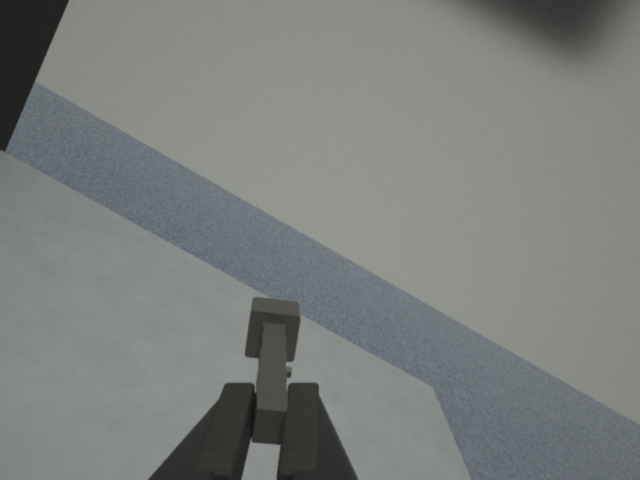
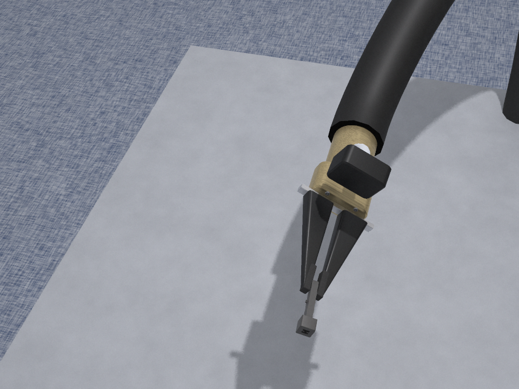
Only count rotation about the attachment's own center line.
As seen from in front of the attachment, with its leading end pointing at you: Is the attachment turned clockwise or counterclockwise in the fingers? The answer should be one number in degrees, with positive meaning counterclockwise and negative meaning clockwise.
+9
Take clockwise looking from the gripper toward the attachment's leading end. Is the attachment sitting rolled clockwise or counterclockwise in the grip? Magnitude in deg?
clockwise, 9°
